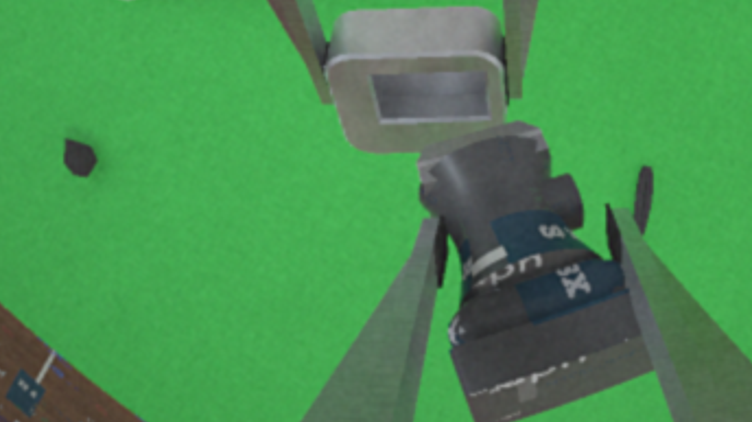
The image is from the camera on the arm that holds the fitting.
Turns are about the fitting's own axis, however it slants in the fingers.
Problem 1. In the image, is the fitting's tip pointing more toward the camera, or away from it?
Away
